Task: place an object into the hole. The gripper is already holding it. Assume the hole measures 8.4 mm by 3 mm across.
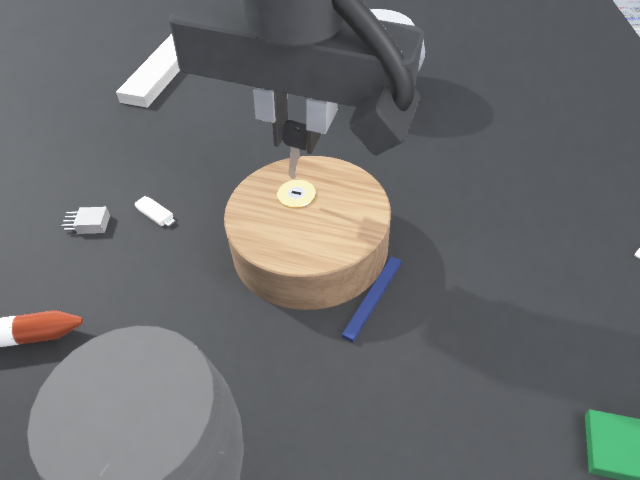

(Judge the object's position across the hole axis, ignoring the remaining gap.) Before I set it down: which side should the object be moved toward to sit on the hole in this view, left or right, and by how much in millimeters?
Right, 1 millimeter

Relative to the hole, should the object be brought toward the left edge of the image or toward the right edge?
It should be brought toward the right edge.

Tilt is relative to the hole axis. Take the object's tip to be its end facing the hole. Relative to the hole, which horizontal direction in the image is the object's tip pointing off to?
Left

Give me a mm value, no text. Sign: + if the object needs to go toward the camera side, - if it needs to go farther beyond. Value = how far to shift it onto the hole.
-3

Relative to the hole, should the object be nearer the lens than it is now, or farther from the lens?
Farther

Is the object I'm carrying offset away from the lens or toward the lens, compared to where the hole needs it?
It's offset toward the lens.
